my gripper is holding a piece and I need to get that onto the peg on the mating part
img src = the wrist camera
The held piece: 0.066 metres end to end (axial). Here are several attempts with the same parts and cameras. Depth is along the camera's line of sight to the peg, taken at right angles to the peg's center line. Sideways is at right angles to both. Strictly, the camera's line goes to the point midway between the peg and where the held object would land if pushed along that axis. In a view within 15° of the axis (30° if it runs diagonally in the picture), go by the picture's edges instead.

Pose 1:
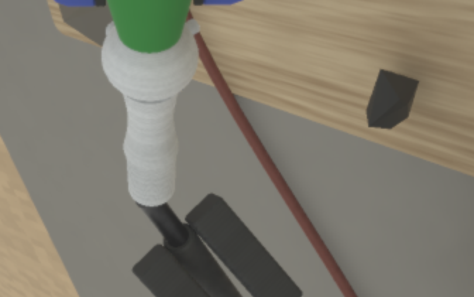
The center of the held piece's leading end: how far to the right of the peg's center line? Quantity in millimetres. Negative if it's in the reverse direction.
2.3

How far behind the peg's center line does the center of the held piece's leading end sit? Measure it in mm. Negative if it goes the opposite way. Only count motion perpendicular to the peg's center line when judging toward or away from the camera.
-2.4
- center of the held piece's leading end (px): (151, 186)
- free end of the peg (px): (147, 197)
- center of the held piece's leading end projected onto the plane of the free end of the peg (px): (159, 197)
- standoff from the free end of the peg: 4.8 mm

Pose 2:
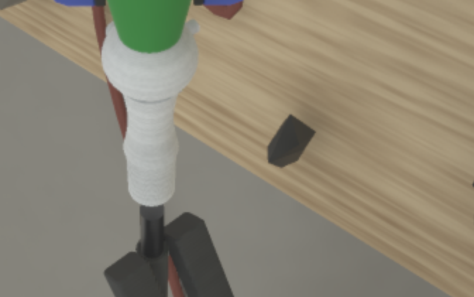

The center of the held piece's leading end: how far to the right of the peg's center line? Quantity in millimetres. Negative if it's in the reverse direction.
0.0

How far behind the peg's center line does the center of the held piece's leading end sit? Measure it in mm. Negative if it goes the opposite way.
0.0
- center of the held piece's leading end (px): (151, 186)
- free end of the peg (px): (151, 209)
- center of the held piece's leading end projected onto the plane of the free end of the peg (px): (151, 209)
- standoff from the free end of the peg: 10.4 mm

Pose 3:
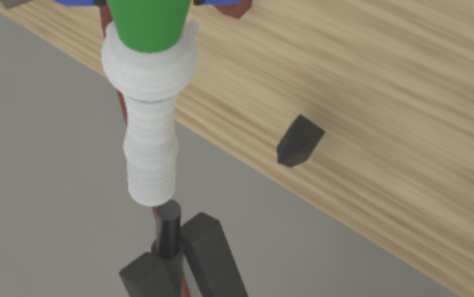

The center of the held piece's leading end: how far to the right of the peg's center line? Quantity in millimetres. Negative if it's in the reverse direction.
-4.1

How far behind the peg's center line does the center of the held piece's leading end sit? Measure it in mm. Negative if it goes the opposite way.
0.5
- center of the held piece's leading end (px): (151, 186)
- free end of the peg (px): (168, 209)
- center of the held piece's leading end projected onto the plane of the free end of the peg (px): (151, 207)
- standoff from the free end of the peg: 9.6 mm

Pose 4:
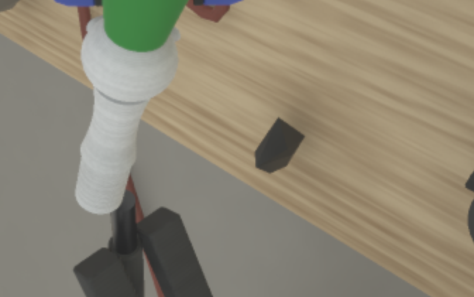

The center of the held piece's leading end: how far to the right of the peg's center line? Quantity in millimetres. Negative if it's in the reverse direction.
-5.2
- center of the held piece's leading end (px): (98, 194)
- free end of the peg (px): (122, 200)
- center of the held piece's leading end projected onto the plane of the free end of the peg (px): (99, 200)
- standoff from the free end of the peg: 2.5 mm

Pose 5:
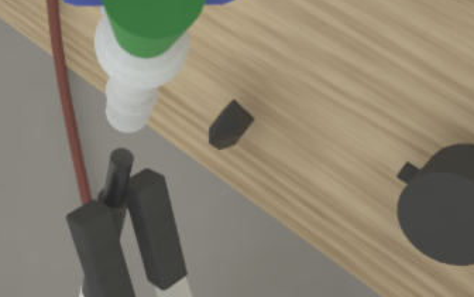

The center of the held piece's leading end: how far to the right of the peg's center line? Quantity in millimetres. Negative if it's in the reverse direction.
-0.9

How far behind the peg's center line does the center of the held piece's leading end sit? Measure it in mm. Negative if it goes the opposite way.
4.8
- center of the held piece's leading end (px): (128, 111)
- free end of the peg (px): (122, 157)
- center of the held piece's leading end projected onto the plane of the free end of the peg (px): (121, 142)
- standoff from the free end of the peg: 13.0 mm

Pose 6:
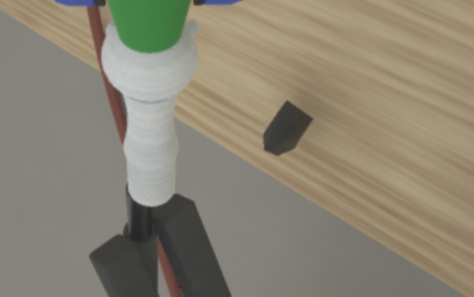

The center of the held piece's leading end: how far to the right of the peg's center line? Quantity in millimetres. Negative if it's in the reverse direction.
3.1
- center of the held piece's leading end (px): (151, 186)
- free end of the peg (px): (138, 188)
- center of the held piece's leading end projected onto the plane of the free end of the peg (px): (151, 188)
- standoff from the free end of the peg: 0.7 mm

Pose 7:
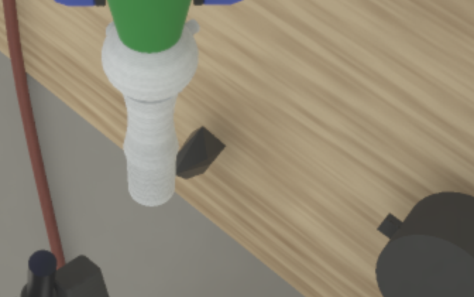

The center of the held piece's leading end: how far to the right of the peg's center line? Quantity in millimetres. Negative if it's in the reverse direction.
19.5

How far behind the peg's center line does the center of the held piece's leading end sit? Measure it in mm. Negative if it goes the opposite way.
23.6
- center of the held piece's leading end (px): (151, 186)
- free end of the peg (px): (42, 263)
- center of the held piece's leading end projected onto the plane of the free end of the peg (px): (150, 190)
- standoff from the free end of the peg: 2.1 mm

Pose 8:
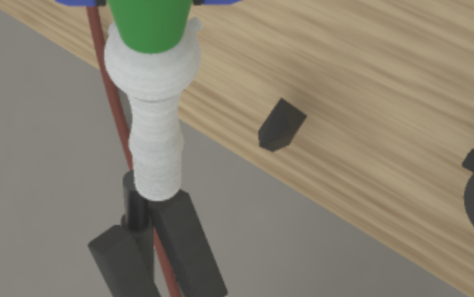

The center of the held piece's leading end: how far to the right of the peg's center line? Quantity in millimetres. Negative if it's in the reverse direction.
5.5

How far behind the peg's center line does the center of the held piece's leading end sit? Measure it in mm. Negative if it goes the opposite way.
-4.1
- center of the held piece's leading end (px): (158, 181)
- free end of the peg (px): (135, 180)
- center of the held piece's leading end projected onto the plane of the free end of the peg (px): (158, 193)
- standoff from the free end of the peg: 5.6 mm
